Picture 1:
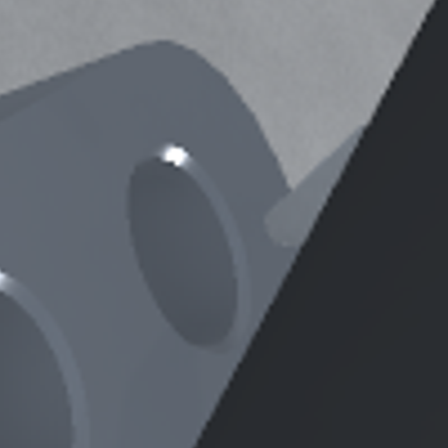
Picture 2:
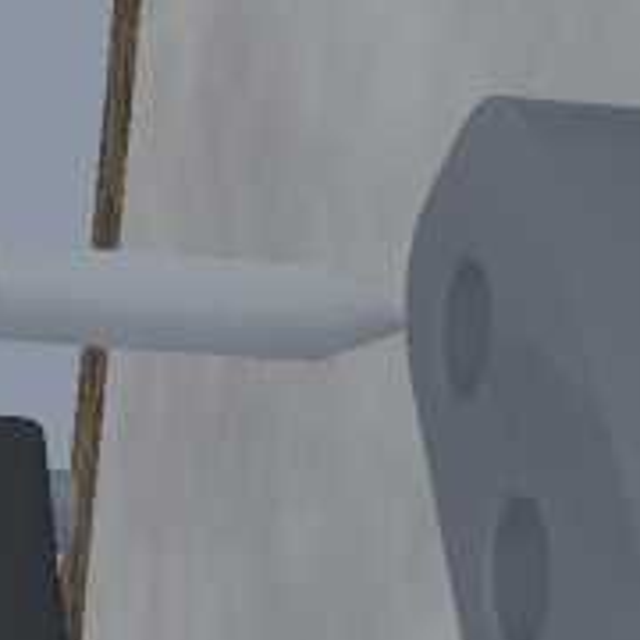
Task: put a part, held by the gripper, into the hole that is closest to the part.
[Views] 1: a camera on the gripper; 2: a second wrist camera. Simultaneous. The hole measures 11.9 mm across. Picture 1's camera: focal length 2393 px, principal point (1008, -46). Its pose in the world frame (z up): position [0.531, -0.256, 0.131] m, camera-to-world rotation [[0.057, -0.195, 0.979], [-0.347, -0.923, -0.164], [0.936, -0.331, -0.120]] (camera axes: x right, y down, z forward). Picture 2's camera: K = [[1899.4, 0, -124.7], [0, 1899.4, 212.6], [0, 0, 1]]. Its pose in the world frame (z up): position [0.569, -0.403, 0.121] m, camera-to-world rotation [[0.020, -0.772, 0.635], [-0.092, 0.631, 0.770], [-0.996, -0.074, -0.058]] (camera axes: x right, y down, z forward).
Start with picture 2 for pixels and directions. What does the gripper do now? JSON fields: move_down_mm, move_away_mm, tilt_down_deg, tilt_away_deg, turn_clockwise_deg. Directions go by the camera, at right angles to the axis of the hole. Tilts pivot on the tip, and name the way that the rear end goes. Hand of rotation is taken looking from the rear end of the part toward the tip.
{"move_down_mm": 0.4, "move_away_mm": 0.4, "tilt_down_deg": 0, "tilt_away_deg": 0, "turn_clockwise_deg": 0}
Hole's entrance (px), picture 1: (191, 248)
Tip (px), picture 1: (274, 228)
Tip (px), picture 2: (402, 320)
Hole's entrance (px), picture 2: (461, 329)
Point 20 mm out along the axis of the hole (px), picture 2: (227, 312)
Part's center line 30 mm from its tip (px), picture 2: (48, 295)
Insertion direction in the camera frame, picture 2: [1.00, 0.07, 0.06]
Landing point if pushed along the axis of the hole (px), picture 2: (463, 324)
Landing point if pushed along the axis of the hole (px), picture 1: (195, 256)
